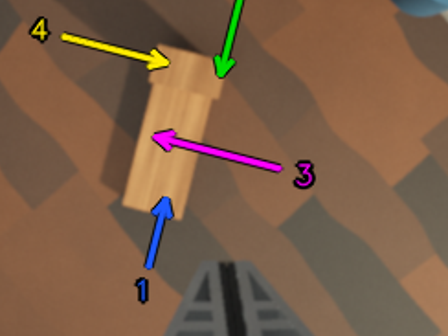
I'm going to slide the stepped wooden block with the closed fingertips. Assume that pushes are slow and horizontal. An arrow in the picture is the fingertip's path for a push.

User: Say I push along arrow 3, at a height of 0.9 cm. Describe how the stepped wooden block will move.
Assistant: It slides, and turns clockwise by about 40° (seen from above).
